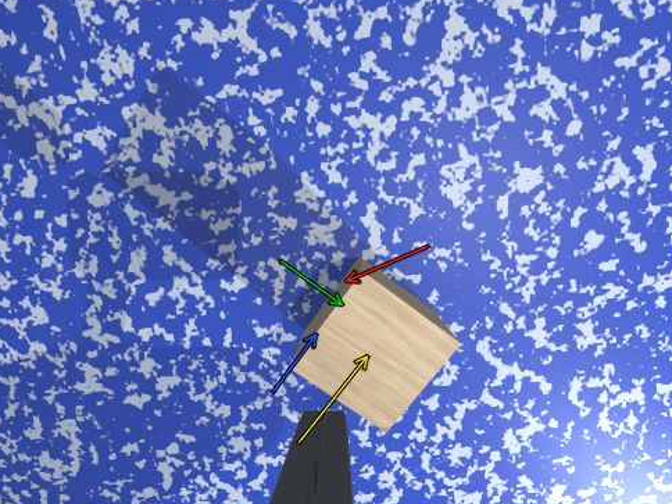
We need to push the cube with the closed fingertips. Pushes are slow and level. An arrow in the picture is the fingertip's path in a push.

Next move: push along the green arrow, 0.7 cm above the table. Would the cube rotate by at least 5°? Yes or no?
No

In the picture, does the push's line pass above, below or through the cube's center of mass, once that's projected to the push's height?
Through it

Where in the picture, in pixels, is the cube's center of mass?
(371, 336)

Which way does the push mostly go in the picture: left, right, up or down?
right

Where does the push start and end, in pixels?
From (280, 260) to (342, 304)
